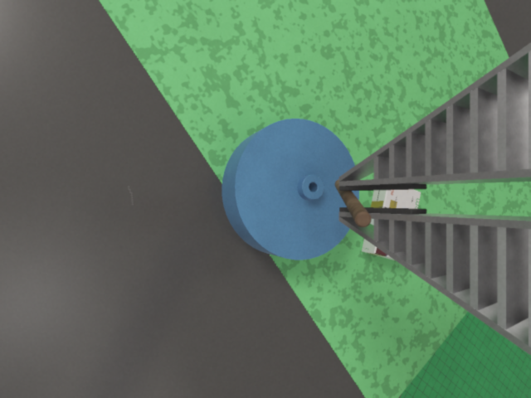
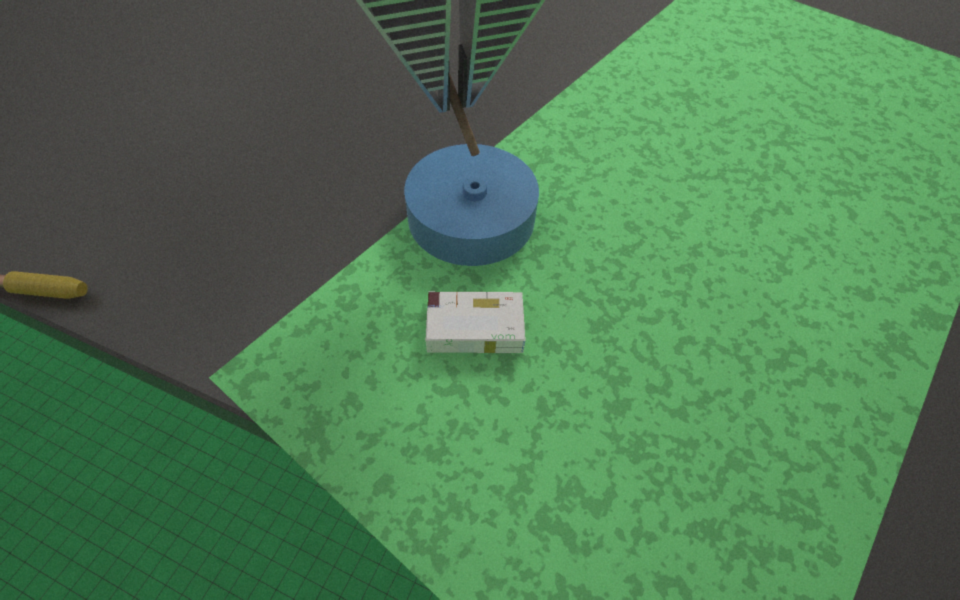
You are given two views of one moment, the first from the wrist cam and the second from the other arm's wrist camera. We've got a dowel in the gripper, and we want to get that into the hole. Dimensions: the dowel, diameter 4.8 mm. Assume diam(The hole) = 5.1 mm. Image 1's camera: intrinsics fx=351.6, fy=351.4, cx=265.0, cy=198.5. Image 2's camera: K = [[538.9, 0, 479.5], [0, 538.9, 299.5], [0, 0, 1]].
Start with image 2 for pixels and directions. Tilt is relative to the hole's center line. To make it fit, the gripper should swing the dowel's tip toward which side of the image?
Left

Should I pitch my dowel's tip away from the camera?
Yes.
